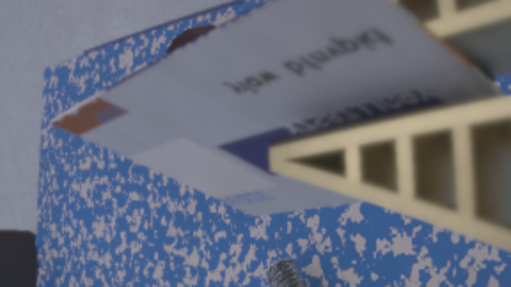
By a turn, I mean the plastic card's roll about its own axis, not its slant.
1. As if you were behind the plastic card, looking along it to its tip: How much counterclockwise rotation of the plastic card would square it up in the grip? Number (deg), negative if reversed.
19

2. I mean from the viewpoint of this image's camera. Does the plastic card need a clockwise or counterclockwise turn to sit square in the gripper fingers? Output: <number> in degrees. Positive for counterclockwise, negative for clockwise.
19
